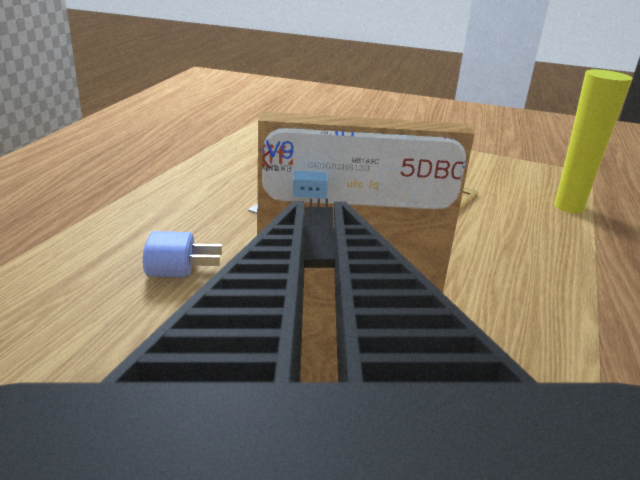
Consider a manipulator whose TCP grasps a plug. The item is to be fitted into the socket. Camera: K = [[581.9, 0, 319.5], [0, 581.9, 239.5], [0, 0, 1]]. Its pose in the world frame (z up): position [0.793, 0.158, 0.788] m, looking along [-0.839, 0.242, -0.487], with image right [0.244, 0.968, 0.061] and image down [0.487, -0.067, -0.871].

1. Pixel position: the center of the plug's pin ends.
[318, 199]
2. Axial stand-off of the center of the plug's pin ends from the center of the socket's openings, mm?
8 mm
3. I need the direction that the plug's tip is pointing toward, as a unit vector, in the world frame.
[-0.96, 0.23, 0.15]
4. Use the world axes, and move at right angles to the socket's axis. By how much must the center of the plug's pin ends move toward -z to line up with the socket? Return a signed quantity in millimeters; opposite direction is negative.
0
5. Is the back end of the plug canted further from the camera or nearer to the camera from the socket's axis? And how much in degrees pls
further, 8 degrees
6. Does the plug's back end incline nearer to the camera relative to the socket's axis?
no
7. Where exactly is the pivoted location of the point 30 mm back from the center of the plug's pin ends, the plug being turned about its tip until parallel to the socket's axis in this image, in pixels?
[318, 245]
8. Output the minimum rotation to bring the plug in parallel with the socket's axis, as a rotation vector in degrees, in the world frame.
[-2, -8, -1]
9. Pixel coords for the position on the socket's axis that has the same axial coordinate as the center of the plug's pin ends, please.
[309, 199]
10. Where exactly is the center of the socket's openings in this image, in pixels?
[310, 189]
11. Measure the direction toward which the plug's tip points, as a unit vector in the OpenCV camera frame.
[-0.01, -0.61, 0.79]
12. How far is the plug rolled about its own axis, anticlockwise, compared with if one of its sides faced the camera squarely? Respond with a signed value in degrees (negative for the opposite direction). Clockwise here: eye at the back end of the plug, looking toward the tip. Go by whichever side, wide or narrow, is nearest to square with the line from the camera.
-1
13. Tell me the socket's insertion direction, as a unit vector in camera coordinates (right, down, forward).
[0.00, -0.49, 0.87]
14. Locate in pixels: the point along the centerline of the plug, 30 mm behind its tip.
[319, 258]
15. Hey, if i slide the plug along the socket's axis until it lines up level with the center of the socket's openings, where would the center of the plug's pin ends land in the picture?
[318, 189]
